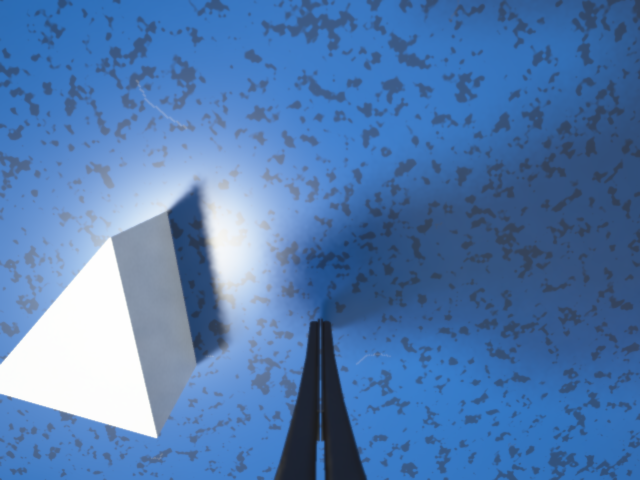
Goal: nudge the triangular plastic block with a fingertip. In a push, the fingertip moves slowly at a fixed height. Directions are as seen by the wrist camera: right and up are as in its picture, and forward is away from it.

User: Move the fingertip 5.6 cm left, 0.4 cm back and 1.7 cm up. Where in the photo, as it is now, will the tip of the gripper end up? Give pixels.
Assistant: (128, 275)

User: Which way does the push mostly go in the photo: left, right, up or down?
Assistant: left

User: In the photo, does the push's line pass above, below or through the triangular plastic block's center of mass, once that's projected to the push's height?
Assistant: Above it

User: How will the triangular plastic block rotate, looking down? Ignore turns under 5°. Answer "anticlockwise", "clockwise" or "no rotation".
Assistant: anticlockwise

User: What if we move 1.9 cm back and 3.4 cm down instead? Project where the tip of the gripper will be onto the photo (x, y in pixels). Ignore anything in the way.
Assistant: (320, 478)
